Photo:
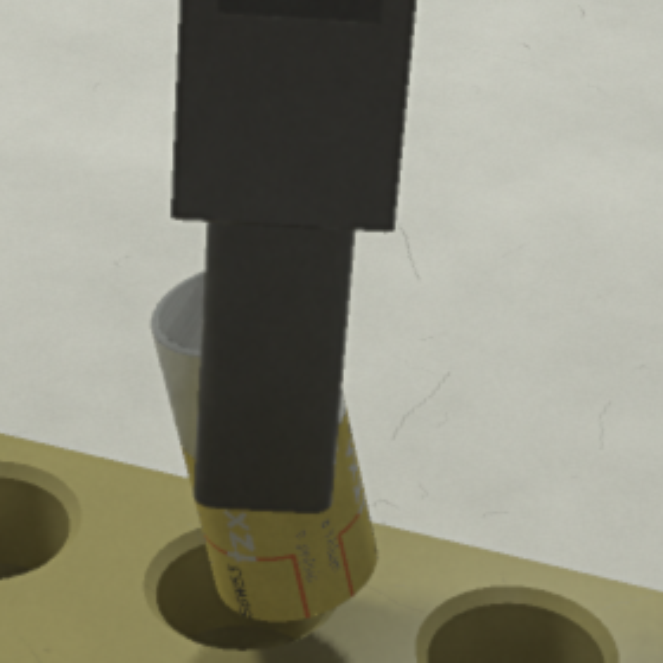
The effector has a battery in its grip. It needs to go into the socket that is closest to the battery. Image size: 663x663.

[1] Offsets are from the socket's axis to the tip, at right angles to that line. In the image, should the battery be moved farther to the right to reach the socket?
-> No
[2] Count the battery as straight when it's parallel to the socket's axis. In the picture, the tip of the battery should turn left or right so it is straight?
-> left
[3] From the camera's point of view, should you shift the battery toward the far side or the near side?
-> The far side
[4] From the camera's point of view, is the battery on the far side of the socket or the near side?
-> The near side
